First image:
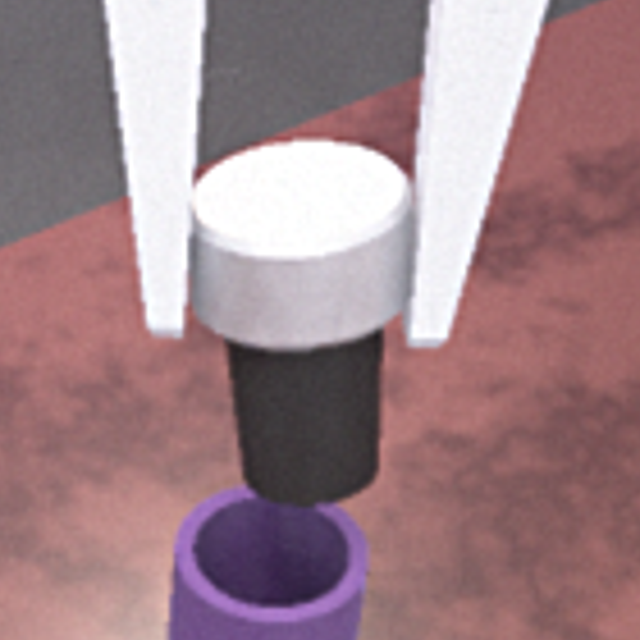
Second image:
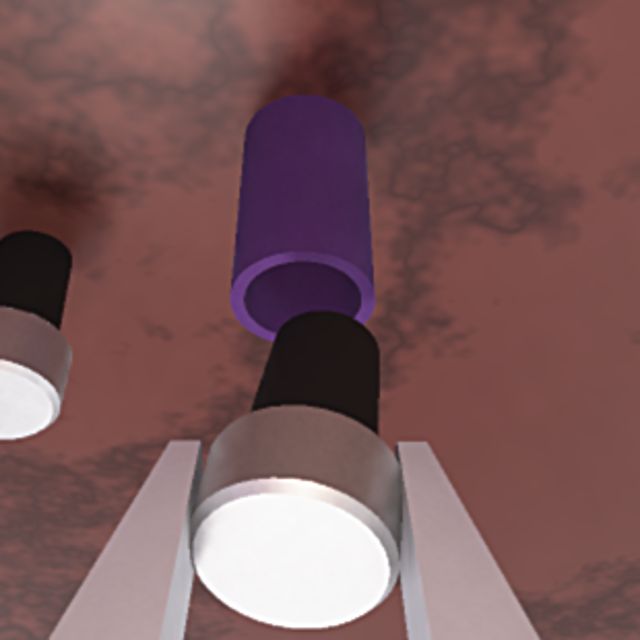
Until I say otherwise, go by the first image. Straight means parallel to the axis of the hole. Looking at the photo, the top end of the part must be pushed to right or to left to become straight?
right
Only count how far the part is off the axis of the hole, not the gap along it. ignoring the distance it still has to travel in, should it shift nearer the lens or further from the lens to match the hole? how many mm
nearer the lens, 2 mm
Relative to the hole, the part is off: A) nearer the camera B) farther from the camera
B
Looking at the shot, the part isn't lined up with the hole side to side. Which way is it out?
Right
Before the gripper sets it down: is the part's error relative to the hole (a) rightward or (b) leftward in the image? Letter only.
a
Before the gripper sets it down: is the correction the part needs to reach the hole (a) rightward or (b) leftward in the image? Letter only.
b
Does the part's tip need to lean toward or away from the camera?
It needs to lean away from the camera.
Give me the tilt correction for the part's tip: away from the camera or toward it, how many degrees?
Away from the camera, 11.3°
